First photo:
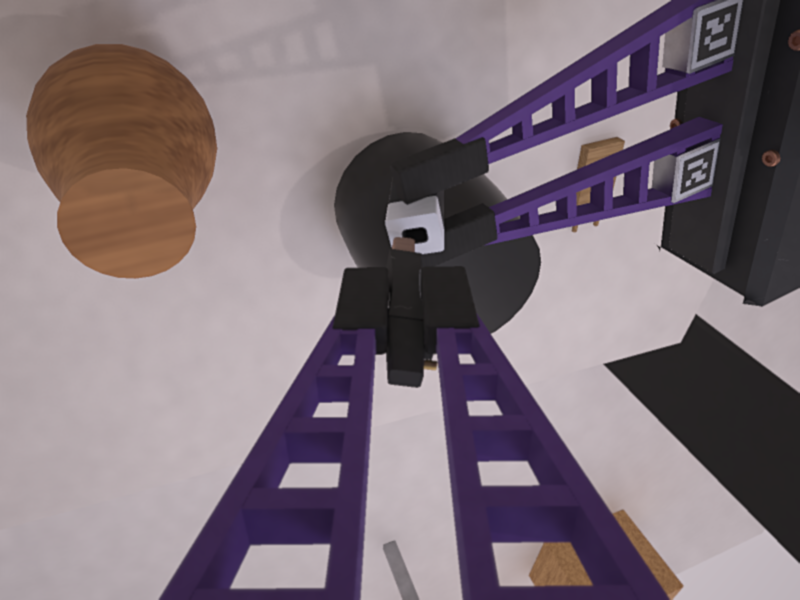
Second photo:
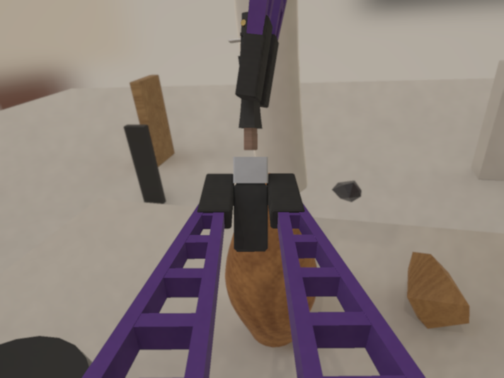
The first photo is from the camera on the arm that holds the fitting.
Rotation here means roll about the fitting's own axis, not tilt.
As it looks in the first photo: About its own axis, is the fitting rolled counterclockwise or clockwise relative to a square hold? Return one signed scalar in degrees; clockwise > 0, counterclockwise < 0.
+11
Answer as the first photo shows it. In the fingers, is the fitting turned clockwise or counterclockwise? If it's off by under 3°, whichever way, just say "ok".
clockwise
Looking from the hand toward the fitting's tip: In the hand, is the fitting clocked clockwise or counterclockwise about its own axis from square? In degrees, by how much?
11° clockwise
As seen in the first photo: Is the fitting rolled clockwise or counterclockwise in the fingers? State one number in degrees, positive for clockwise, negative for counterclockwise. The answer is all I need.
+11
